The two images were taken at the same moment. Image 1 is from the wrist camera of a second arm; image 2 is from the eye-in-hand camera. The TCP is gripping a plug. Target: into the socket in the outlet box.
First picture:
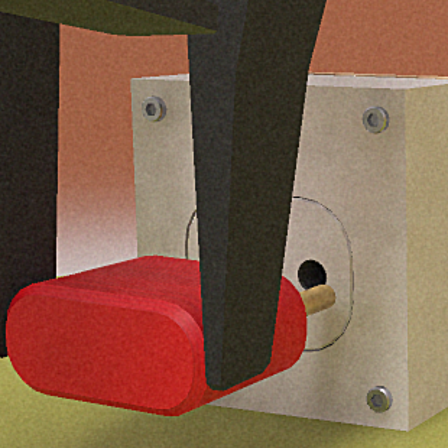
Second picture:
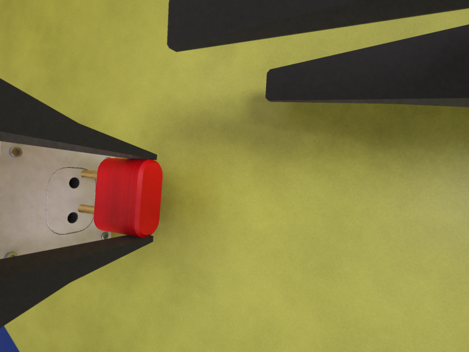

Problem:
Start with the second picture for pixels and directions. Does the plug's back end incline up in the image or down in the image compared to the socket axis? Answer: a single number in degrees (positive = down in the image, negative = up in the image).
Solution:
+1
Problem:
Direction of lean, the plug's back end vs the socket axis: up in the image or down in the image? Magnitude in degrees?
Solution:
1 degree down
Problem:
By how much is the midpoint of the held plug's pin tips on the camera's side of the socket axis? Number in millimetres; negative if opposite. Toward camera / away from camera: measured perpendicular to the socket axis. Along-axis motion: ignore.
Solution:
-1.5
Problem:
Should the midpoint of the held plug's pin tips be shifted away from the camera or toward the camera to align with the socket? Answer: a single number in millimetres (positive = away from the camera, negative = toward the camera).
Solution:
-1.5
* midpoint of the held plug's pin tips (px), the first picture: [281, 289]
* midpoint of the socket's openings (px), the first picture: [267, 272]
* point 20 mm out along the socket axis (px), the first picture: [200, 293]
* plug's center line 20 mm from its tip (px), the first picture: [212, 312]
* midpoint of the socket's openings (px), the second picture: [73, 200]
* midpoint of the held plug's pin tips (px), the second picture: [82, 191]
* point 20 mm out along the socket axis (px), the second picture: [100, 203]
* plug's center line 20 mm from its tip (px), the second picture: [109, 193]
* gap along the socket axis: 3.4 mm
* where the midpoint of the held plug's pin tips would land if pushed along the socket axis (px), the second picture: [77, 190]
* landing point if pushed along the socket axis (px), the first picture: [292, 286]
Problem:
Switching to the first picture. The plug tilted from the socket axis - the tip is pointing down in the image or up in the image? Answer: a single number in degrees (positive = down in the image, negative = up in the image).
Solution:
+1
